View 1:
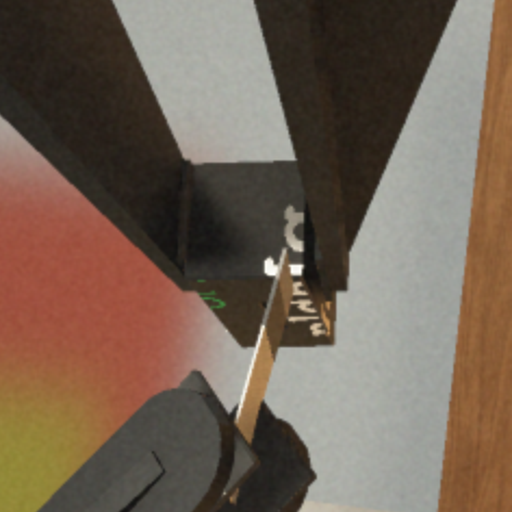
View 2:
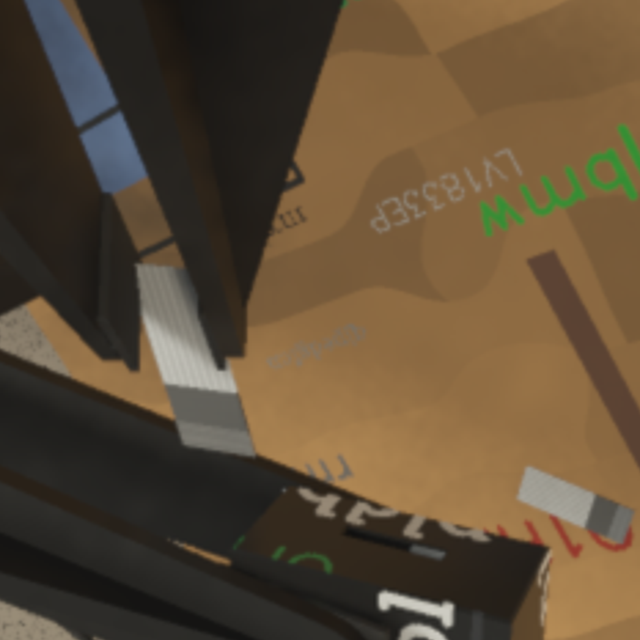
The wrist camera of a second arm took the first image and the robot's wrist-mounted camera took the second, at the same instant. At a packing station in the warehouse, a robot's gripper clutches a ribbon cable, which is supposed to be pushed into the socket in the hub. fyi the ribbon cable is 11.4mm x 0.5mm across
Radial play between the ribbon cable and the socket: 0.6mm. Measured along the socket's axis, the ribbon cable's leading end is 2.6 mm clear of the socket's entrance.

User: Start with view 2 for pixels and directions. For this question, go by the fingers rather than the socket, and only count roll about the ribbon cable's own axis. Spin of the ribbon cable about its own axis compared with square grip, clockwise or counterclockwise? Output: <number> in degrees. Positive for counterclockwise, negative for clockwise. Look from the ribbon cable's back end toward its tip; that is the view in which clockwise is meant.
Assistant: -29
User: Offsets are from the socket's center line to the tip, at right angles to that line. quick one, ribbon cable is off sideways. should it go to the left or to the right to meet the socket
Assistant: to the right
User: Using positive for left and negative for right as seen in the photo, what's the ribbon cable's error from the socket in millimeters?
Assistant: +21 mm
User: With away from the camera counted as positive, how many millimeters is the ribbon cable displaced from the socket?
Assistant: 18 mm
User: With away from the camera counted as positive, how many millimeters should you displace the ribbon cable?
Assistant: -18 mm
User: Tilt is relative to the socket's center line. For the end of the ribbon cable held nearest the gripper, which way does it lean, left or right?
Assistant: left
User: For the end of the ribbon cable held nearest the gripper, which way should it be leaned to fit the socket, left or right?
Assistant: right
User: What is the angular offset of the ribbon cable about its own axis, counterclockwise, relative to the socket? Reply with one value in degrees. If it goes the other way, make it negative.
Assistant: -5
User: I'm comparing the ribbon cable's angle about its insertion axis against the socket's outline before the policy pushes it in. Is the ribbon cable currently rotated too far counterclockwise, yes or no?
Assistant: No.
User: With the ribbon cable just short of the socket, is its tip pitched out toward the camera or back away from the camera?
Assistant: Back away from the camera
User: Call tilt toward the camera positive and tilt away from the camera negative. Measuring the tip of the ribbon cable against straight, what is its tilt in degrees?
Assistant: -6°
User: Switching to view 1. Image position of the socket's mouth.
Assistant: (274, 316)
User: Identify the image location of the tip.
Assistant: (289, 270)
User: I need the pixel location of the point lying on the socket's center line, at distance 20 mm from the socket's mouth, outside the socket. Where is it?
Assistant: (267, 450)
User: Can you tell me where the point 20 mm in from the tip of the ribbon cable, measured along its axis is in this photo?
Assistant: (245, 424)
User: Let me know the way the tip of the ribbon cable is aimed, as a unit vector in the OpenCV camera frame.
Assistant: [0.20, -0.87, 0.45]
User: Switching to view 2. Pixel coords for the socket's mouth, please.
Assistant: (392, 542)
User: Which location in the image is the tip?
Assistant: (219, 449)
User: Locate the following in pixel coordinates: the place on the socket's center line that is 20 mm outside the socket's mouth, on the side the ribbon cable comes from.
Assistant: (395, 392)
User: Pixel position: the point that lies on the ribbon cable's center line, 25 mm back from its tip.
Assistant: (169, 286)
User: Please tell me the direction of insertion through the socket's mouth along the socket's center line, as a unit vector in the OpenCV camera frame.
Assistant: [0.00, 0.92, 0.39]
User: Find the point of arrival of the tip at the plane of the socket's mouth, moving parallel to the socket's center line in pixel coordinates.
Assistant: (220, 467)
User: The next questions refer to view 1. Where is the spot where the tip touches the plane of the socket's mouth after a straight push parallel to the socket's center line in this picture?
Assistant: (289, 250)
